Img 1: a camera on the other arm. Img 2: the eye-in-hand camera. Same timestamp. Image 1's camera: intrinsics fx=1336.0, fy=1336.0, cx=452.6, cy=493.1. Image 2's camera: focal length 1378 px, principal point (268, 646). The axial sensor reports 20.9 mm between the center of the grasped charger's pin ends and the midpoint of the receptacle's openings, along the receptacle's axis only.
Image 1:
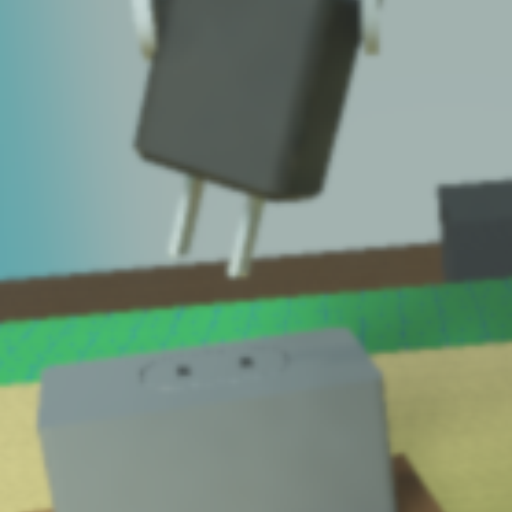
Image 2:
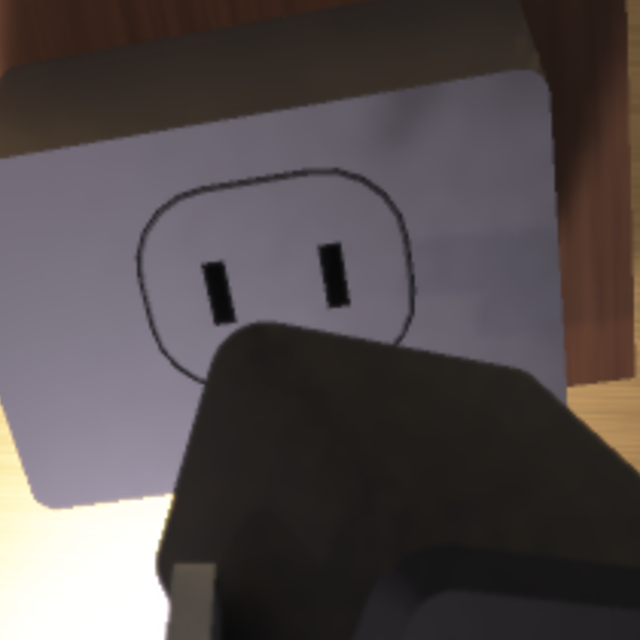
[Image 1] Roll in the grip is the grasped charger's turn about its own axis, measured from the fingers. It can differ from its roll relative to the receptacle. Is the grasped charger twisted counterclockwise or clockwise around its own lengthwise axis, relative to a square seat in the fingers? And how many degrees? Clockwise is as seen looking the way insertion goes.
17.7° clockwise

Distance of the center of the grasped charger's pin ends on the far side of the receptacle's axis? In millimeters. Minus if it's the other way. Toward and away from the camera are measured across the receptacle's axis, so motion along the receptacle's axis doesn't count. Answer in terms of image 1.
-2.2

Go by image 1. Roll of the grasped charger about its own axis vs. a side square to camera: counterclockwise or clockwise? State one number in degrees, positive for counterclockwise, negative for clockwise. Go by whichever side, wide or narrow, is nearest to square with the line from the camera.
-21.3

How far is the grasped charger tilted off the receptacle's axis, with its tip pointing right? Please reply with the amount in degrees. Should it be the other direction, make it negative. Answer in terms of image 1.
-20.9

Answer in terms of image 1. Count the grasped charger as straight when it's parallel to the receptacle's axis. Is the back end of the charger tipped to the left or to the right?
right

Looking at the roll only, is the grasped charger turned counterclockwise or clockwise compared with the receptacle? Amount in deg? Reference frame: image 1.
28.6° clockwise

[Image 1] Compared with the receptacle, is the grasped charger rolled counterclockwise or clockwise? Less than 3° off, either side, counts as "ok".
Clockwise

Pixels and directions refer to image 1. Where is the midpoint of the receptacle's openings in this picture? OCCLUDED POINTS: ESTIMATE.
(215, 366)

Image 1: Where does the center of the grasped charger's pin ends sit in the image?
(208, 265)

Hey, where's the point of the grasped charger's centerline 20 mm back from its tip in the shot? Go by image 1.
(231, 164)

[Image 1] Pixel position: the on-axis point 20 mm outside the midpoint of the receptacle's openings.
(200, 268)

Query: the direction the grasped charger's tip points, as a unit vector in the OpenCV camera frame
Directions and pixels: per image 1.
[-0.28, 0.91, 0.29]

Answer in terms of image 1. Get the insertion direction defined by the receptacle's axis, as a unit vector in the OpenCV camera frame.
[0.07, 0.92, 0.37]

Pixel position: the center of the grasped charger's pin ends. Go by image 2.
(283, 395)

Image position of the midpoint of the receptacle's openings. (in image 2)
(276, 284)

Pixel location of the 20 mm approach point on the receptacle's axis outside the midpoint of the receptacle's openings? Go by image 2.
(266, 371)

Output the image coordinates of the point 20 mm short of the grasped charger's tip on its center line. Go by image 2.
(355, 492)

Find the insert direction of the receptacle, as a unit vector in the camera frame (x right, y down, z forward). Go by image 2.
[0.05, -0.63, 0.78]

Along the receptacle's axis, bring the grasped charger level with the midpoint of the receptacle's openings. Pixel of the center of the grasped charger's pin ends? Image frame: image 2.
(292, 302)

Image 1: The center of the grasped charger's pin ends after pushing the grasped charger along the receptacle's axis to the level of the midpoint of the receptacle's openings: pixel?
(222, 368)

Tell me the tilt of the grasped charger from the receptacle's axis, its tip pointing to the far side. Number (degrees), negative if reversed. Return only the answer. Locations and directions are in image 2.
4.8

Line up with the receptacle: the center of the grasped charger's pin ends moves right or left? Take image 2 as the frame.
Left
